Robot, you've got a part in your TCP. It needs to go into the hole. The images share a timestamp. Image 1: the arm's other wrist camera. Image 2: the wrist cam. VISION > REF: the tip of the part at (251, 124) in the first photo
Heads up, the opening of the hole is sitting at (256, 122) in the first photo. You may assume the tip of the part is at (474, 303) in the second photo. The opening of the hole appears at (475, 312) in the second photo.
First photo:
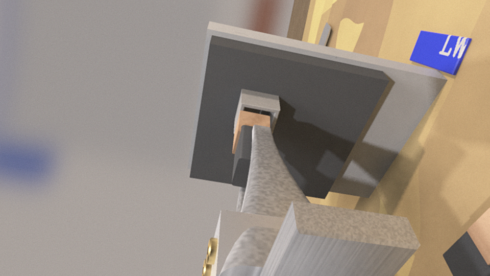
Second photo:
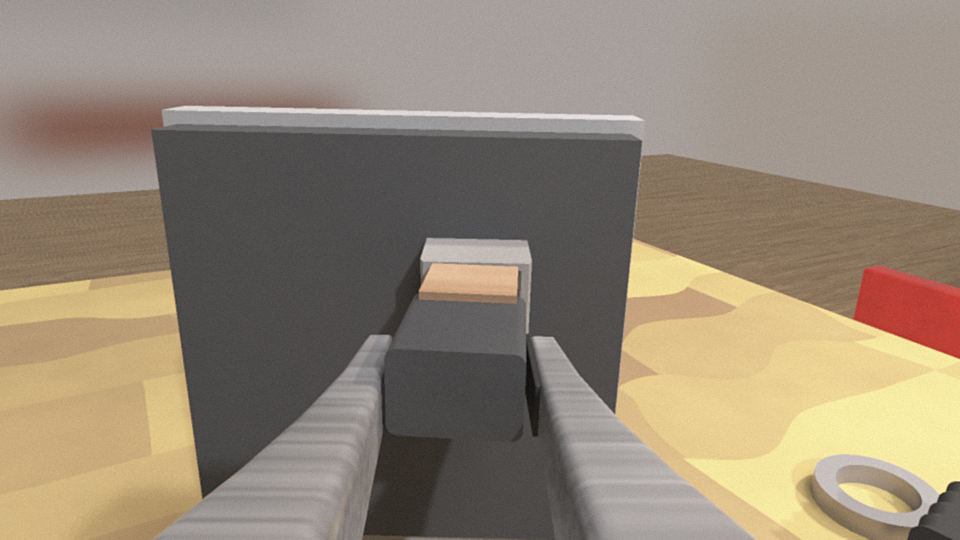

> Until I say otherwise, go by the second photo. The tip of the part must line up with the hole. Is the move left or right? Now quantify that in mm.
0.1 mm right

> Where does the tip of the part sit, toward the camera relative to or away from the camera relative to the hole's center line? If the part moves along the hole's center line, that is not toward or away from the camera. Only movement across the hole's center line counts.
Toward

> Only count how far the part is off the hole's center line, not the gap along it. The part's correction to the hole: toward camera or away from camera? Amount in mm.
Away from camera, 2.2 mm.

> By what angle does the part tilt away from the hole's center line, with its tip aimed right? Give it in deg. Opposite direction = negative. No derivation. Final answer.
3.5

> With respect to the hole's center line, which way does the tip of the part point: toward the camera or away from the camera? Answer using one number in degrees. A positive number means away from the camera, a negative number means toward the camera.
1.3

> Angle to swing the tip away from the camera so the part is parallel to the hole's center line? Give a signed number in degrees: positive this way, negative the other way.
-1.3
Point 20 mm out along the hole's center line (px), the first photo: (256, 148)
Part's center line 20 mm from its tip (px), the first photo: (250, 152)
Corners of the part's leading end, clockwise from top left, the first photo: (240, 110), (269, 116), (262, 136), (235, 131)
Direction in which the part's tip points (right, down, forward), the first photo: [0.05, -0.66, 0.75]
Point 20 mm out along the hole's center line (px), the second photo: (472, 364)
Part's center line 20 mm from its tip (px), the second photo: (464, 352)
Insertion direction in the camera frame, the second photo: [0.01, -0.32, 0.95]
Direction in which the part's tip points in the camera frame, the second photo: [0.07, -0.29, 0.95]
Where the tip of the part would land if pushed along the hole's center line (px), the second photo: (474, 300)
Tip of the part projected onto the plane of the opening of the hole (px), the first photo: (251, 121)

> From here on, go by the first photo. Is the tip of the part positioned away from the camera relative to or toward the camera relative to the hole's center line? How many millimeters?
0.4 mm toward

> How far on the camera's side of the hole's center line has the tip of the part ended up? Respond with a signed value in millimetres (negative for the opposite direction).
0.4
